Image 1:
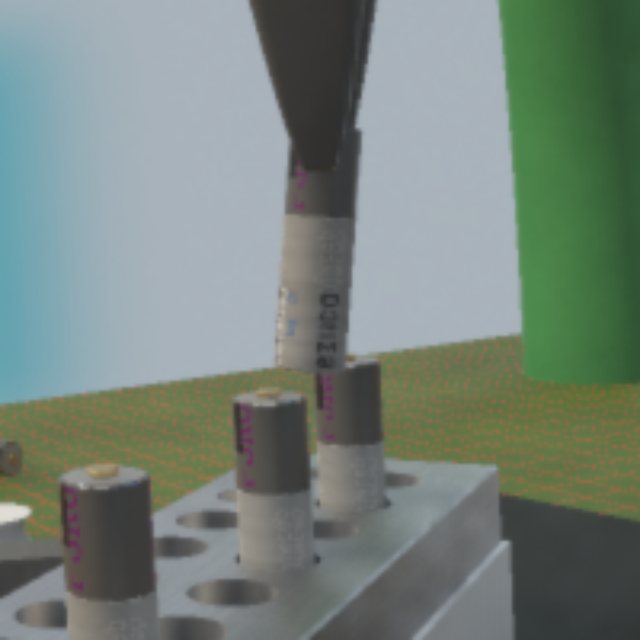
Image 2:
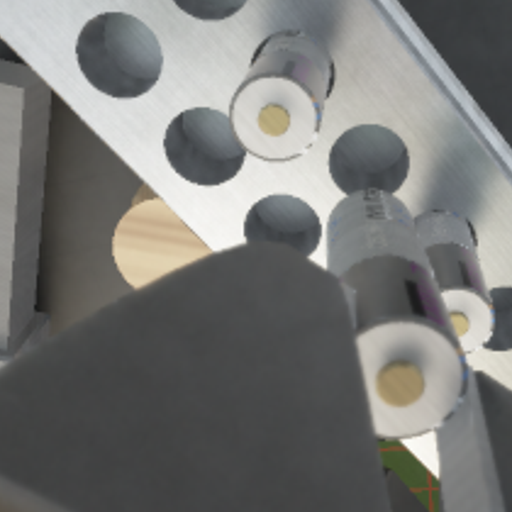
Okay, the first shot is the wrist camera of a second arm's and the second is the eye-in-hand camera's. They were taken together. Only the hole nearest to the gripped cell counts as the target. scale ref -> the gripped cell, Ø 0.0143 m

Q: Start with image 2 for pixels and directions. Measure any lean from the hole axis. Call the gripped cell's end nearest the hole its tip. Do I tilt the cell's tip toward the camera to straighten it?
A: Yes.
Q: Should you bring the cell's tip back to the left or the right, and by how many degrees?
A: The right, 3°
